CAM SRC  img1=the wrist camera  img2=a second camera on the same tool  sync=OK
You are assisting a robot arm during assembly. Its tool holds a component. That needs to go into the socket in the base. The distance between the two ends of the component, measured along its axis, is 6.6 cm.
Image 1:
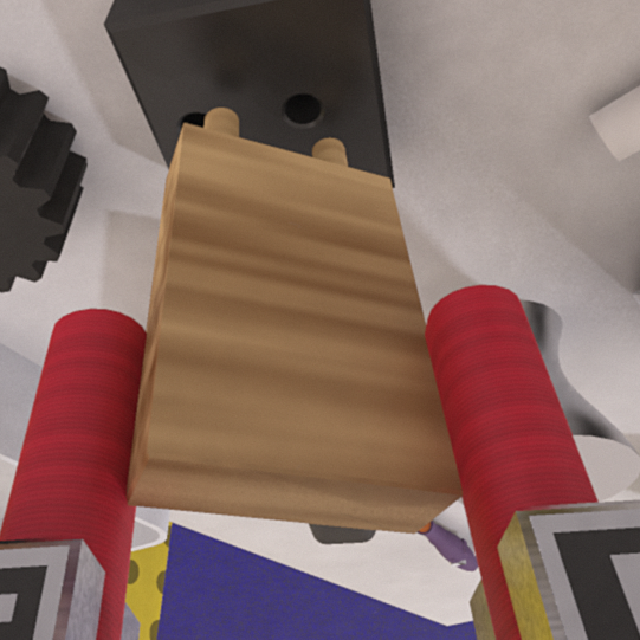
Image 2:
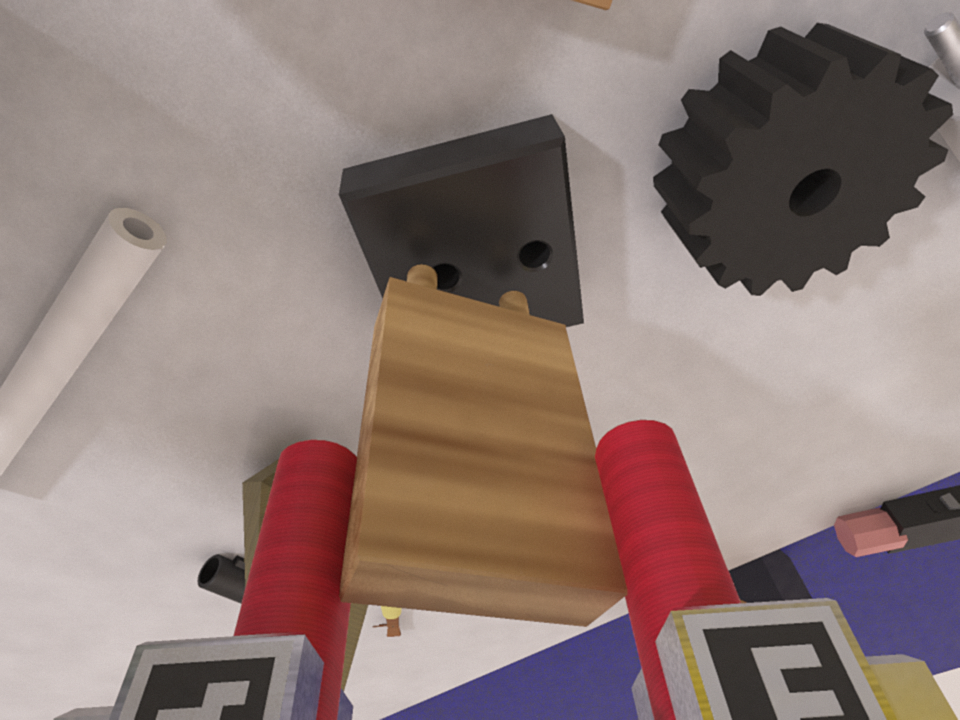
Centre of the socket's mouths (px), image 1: (249,120)
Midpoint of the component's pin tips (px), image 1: (276,134)
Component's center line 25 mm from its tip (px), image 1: (282,231)
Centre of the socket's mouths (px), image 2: (489,267)
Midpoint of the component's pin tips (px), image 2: (468,288)
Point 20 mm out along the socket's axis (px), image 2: (501,324)
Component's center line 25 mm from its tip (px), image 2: (473,370)
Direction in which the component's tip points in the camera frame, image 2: [-0.05, -0.70, 0.72]
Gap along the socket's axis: 5.8 mm
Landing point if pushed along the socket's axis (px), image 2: (466,272)
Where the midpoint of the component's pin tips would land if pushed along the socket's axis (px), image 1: (277,116)
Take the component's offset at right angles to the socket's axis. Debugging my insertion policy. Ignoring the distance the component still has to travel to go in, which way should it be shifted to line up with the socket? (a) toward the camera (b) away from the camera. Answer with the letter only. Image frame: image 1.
b
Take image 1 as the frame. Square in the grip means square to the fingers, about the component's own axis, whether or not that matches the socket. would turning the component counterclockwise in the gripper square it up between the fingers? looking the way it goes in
yes
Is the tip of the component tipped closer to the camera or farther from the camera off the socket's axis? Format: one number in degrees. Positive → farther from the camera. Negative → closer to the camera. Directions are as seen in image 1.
1
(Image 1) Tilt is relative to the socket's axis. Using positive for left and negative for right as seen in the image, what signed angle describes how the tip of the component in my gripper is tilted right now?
3°
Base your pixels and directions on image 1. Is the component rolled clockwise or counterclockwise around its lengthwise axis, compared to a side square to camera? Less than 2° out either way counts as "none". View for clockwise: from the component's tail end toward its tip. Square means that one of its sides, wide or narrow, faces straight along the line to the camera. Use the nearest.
Clockwise
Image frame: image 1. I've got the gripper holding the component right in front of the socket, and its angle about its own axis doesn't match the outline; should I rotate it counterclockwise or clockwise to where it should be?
Rotate it 33° counterclockwise.
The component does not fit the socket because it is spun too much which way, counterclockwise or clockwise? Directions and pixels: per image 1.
clockwise
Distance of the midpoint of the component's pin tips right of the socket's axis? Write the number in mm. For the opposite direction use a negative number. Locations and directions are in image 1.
5.1
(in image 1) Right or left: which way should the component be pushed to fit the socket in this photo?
It should be pushed to the left.
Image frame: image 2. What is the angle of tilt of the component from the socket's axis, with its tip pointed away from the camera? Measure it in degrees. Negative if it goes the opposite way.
0
